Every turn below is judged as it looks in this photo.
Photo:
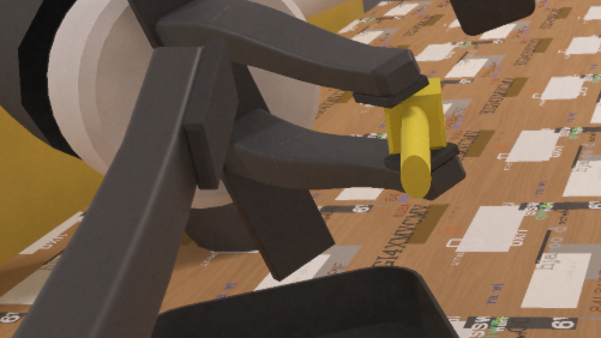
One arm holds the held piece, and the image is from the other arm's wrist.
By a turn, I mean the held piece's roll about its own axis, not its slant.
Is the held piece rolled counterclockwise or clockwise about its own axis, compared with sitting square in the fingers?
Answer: clockwise
